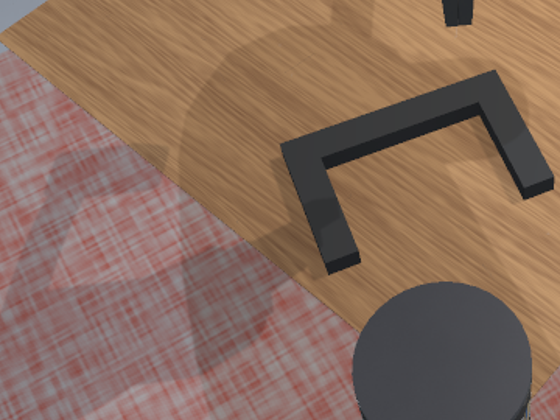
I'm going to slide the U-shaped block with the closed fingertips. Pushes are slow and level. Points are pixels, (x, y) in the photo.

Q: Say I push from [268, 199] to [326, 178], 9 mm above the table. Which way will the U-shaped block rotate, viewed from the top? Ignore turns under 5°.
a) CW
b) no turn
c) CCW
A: b
